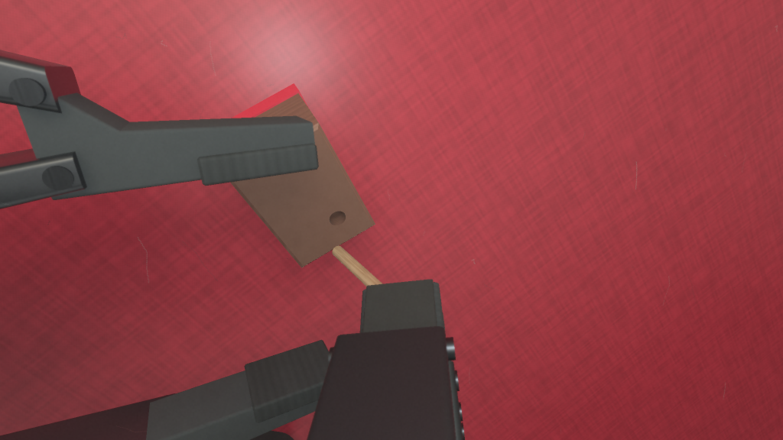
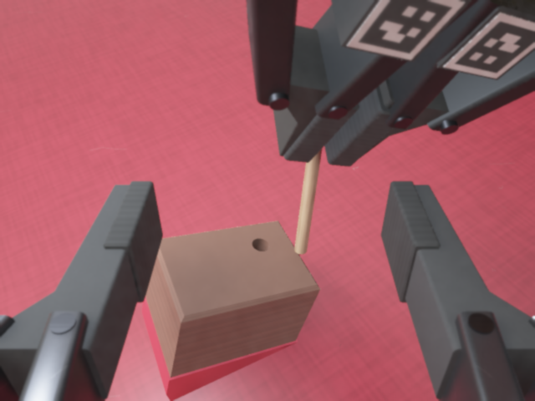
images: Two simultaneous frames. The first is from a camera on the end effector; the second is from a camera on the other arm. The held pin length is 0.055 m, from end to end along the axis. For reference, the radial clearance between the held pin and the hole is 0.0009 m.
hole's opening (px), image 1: [337, 218]
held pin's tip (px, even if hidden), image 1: [336, 250]
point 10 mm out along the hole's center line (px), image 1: [345, 234]
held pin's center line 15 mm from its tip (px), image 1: [356, 268]
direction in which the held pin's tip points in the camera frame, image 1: [-0.56, -0.37, 0.74]
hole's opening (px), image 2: [260, 244]
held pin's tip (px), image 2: [300, 251]
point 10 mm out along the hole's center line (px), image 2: [267, 224]
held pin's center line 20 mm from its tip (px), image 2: [307, 200]
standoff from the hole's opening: 0.8 mm
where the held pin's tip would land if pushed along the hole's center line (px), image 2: [299, 253]
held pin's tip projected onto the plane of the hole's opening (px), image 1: [336, 249]
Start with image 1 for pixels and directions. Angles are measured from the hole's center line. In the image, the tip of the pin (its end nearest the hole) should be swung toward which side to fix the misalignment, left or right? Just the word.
right
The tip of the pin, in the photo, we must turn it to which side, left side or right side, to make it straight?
right
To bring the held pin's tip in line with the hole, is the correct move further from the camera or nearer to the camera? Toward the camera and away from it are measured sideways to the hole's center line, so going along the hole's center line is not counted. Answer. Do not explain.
nearer
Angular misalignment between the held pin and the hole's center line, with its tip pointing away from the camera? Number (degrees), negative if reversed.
4
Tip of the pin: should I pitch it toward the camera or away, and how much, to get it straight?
Toward, 4°
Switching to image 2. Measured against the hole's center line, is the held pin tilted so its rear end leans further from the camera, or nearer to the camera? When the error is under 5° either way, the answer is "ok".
further
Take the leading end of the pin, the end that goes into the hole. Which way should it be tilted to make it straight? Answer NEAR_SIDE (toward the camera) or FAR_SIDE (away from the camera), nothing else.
FAR_SIDE
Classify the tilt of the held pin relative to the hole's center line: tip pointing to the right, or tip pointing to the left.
right
